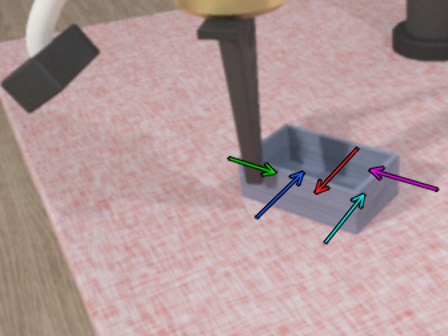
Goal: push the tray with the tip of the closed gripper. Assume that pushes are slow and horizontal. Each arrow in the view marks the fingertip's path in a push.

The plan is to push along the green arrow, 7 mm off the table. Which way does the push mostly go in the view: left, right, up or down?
right

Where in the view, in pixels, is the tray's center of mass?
(319, 180)

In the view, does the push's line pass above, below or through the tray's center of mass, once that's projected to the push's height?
Through it

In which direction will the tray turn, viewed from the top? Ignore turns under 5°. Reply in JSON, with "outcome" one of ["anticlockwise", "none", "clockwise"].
{"outcome": "none"}
